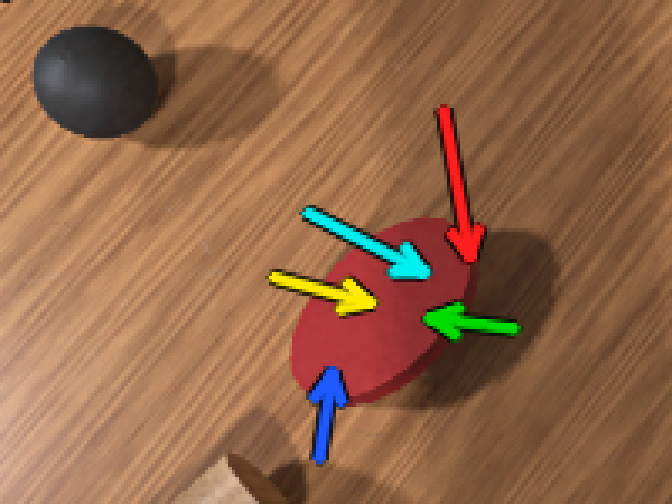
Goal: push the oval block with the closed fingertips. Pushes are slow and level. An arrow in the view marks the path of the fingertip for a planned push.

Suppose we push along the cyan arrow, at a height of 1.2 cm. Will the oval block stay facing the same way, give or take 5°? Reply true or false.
false
